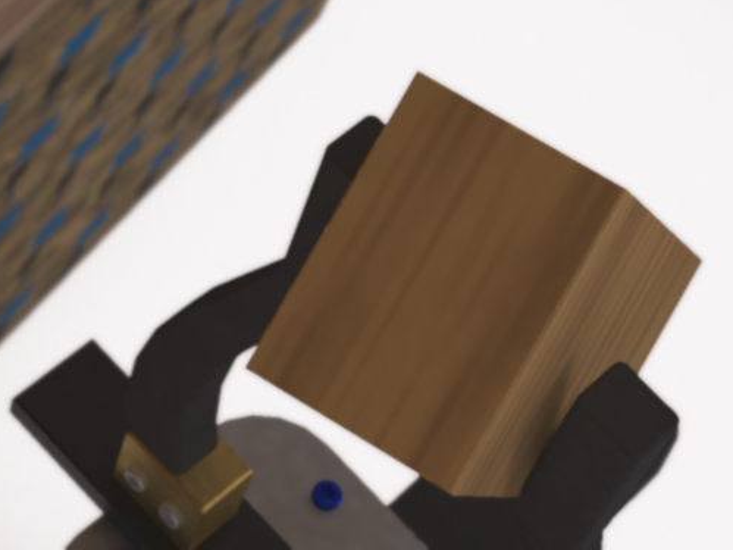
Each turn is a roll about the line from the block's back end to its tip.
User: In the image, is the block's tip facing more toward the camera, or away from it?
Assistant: toward

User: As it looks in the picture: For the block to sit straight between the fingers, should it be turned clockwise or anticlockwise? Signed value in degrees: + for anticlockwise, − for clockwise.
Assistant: -14.4
